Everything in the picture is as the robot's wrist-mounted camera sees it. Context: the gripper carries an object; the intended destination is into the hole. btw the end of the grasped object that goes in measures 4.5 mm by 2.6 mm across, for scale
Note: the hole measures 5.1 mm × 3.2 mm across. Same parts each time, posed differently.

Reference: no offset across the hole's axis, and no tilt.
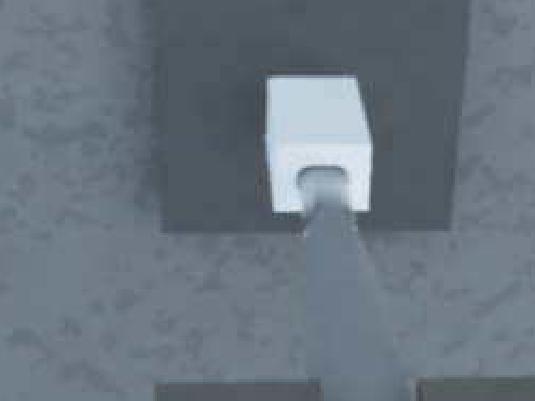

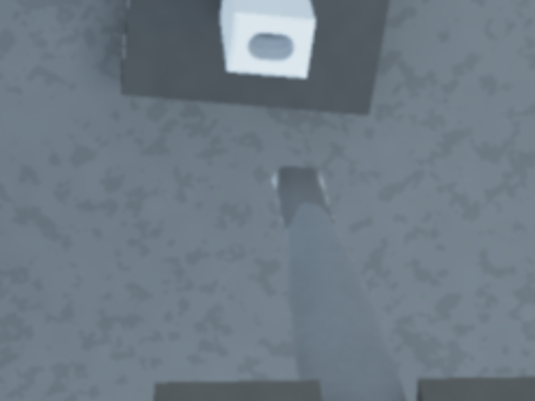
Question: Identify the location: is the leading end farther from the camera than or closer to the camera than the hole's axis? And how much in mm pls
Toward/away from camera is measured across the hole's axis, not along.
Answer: 0.0 mm

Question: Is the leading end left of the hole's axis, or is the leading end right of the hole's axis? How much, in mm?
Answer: right, 0.1 mm

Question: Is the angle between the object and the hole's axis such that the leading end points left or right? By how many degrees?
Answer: left, 2 degrees
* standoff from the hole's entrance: 29.6 mm

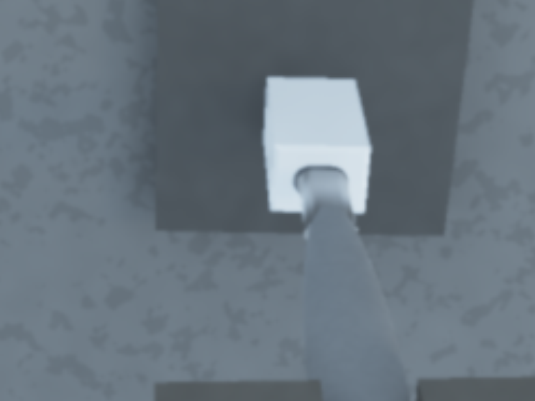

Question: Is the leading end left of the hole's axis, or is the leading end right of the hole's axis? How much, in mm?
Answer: right, 0.2 mm

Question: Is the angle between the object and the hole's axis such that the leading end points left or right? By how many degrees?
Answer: 0 degrees
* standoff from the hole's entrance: 0.2 mm

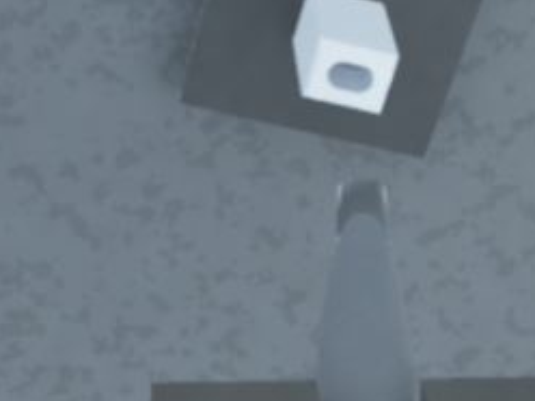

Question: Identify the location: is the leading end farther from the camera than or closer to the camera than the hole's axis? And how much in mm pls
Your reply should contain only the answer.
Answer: closer, 0.4 mm

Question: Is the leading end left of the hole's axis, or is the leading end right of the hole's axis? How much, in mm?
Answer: left, 1.3 mm

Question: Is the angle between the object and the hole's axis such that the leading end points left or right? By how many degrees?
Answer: right, 5 degrees
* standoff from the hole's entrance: 25.1 mm

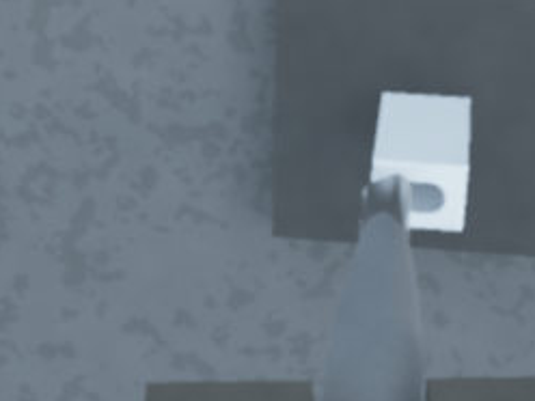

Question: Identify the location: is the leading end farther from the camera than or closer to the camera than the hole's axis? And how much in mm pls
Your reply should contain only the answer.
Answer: closer, 1.3 mm

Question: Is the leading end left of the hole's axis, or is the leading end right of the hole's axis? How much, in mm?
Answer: left, 2.8 mm

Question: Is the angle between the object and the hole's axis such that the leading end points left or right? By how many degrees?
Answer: left, 1 degree
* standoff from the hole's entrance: 1.4 mm

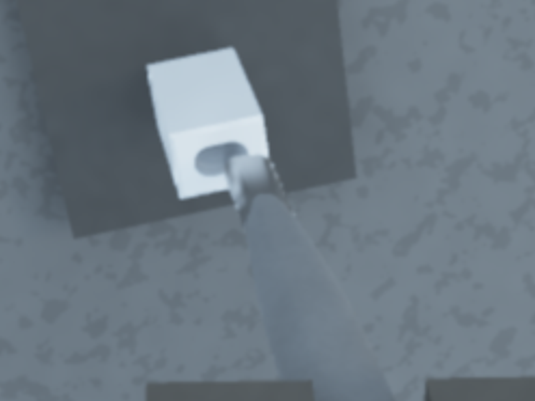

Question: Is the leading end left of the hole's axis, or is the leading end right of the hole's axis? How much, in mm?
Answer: right, 1.9 mm

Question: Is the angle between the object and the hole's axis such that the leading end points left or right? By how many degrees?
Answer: 0 degrees
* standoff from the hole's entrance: 2.0 mm

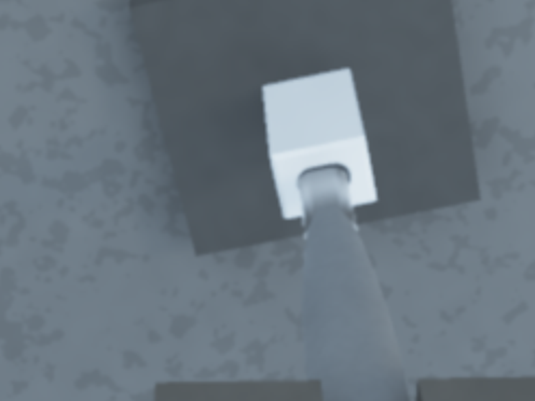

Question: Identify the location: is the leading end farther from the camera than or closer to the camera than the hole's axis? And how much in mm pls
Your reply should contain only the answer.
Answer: 0.0 mm

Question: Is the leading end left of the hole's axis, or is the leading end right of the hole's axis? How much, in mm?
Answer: left, 0.2 mm

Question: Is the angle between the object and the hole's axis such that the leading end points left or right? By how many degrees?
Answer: 0 degrees
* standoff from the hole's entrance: 0.2 mm
